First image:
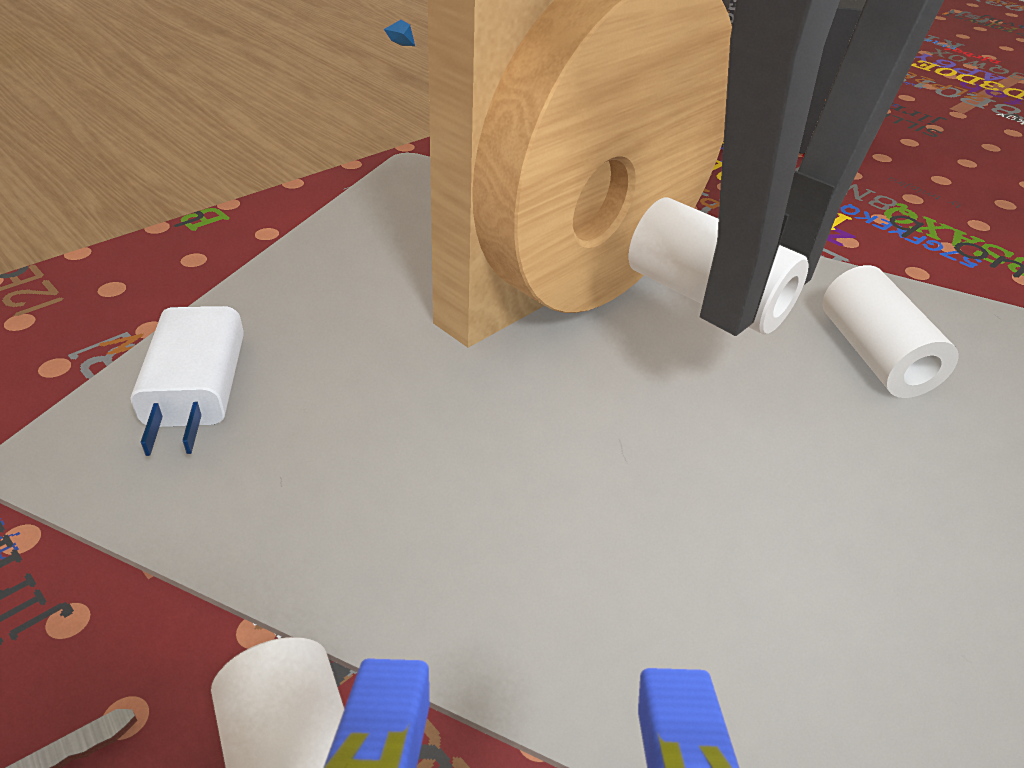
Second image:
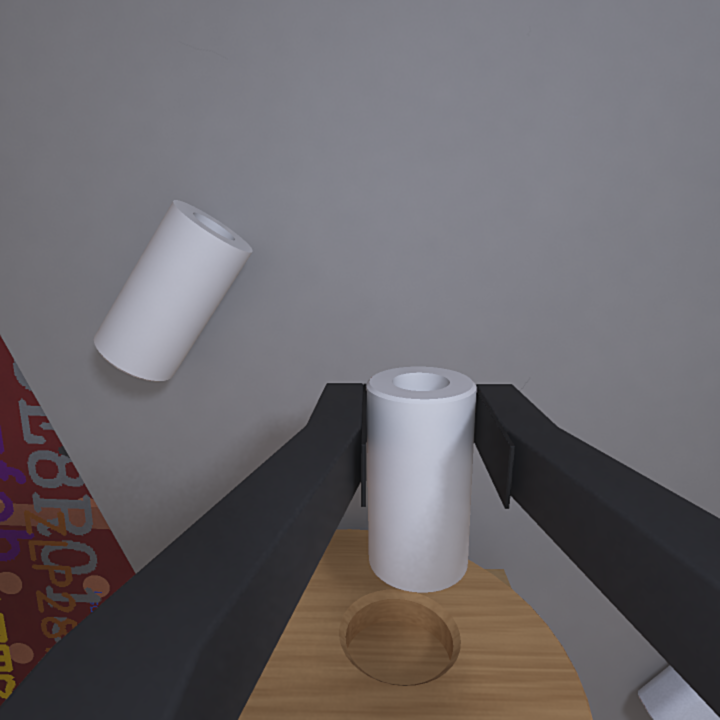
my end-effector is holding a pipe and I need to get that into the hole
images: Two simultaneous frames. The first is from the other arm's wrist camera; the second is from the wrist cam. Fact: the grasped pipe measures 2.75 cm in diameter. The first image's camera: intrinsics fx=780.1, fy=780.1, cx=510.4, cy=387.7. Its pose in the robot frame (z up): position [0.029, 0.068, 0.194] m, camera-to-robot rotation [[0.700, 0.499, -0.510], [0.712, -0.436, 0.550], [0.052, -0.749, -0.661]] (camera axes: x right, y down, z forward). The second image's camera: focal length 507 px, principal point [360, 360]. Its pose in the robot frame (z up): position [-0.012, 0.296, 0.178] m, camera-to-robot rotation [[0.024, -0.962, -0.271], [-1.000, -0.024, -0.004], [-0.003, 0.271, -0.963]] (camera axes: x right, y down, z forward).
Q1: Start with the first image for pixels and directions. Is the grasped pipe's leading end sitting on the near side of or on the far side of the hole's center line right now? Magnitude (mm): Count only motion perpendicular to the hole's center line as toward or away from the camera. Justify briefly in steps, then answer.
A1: The first image: tip at [652, 235], hole at [605, 203]
The second image: tip at [417, 557], hole at [399, 632]
Let g be the gap along the axis, d the offset away from the first image's camera, and s the offset downward in the first image
s ≈ 2.5 mm
In the first image it looks 19.9 mm out along the axis: 0.85 g + 0.53 d = 19.9
In the second image it looks 4.0 mm across the axis (right is positive): -0.89 d + 0.45 s = 4.0
Solving: g = 25.4 mm, d = -3.2 mm
=> Near side, 3.2 mm
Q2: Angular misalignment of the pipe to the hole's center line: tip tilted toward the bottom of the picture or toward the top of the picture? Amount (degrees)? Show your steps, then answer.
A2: Tip at [652, 235]
50 mm back along its center line: [780, 294]
If it were straight, that would be at [777, 297]
The difference has a component of 4.5 px toward the top of the picture
At about 3.24 px/mm, that's 4.5 / 3.24 = 1.4 mm
Its rear end leans asin(1.4 / 50) = 2° that way, so its tip points toward the bottom of the picture
=> Down, 2°
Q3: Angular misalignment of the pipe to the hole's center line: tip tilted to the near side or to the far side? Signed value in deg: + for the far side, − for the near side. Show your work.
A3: If it were straight, the pipe would be seen about 62° from end-on
It's seen about 64° from end-on
Its rear end leans 64 - 62 = 2° to the far side, so its tip points to the near side
=> -2
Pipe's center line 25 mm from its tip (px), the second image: [419, 477]
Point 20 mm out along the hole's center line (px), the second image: [402, 574]
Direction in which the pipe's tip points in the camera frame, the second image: [0.02, 0.96, 0.28]
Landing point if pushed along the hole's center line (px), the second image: [413, 631]
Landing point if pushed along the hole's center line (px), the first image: [597, 207]
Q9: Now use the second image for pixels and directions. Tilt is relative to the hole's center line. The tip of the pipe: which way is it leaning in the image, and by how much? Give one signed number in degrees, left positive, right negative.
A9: -2°
